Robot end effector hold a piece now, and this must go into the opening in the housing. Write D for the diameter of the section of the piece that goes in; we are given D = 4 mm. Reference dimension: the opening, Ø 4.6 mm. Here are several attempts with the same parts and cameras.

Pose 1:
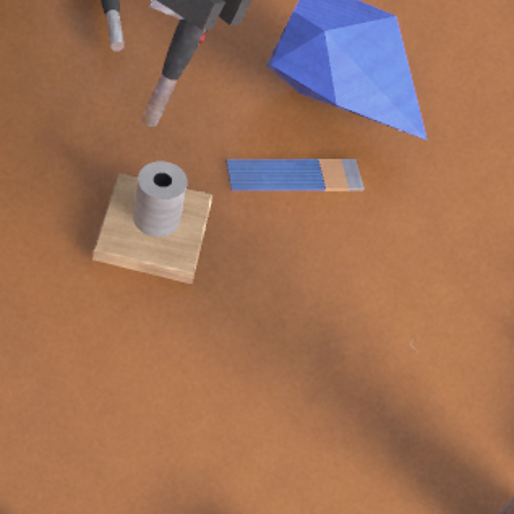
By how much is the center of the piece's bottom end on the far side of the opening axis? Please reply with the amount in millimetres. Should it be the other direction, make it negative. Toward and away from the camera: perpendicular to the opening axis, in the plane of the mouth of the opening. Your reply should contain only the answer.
+7.7
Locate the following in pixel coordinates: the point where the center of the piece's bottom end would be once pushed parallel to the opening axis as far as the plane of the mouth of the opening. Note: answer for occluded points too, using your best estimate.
[144, 152]

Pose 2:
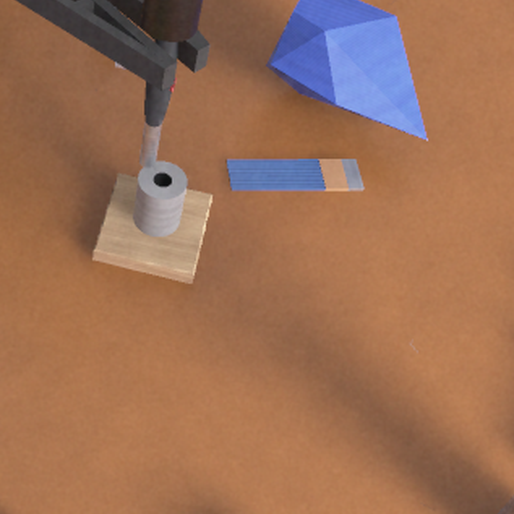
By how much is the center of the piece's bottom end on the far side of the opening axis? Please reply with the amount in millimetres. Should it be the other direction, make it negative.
+4.2
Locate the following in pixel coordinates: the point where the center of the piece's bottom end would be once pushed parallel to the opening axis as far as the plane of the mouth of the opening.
[146, 164]

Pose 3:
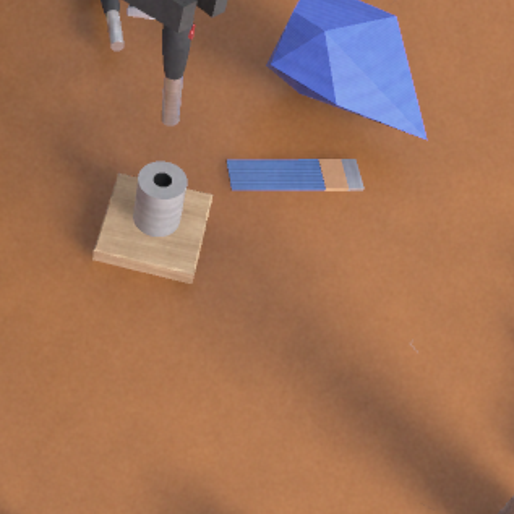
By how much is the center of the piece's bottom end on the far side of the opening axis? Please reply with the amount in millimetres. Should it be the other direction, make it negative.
+1.2
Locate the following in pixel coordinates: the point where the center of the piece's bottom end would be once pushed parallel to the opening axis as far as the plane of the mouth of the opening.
[161, 175]

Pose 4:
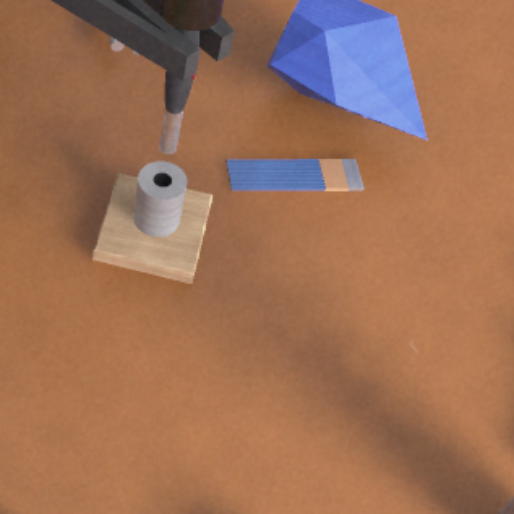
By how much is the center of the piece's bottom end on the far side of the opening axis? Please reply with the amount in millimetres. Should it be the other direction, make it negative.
0.0
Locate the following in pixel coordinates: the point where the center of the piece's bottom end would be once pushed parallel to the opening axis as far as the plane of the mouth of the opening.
[162, 180]
